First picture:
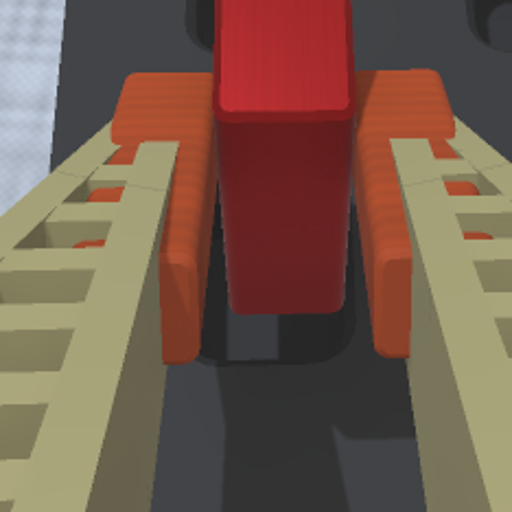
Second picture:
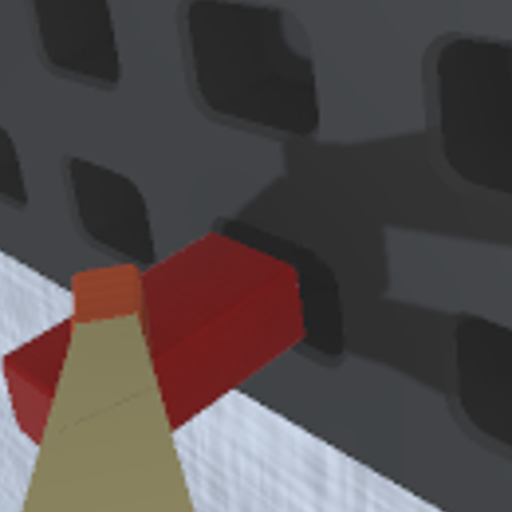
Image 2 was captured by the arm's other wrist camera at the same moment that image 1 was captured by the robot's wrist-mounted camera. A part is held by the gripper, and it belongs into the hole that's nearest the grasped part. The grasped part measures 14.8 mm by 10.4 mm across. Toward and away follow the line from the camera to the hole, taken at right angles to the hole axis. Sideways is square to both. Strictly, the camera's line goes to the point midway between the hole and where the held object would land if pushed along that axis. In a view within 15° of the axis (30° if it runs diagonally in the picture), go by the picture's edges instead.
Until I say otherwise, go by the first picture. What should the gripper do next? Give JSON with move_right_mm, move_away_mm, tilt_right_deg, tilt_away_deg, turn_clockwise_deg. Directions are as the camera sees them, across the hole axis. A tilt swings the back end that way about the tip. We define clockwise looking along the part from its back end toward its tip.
{"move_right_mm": -2.0, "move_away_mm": -0.6, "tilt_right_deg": 0, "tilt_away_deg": 0, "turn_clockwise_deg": 0}
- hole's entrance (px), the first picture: (265, 260)
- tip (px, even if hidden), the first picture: (286, 243)
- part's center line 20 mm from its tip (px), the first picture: (284, 128)
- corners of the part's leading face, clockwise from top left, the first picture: (236, 181), (333, 180), (337, 309), (235, 312)
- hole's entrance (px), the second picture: (274, 289)
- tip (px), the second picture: (258, 281)
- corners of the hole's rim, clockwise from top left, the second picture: (213, 217), (329, 264), (341, 369), (228, 311)
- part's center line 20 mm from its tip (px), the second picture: (135, 362)
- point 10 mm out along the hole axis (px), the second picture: (217, 328)
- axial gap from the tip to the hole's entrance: 2 mm
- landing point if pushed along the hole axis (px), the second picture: (268, 274)
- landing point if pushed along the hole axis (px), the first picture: (286, 253)

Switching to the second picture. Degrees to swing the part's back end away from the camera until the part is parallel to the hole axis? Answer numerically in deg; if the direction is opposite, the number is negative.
0
